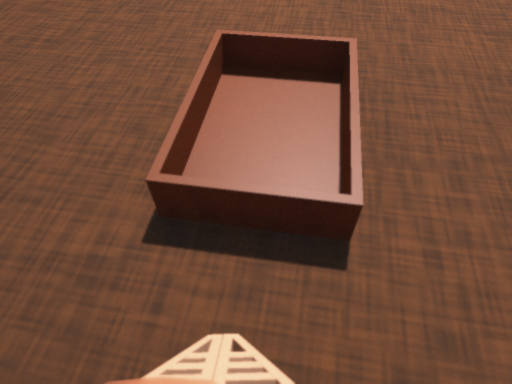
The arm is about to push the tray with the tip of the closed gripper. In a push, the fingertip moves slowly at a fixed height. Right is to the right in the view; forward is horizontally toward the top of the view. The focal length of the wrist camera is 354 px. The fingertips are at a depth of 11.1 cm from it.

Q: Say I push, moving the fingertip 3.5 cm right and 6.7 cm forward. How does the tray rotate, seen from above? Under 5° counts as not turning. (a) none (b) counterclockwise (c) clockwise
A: b
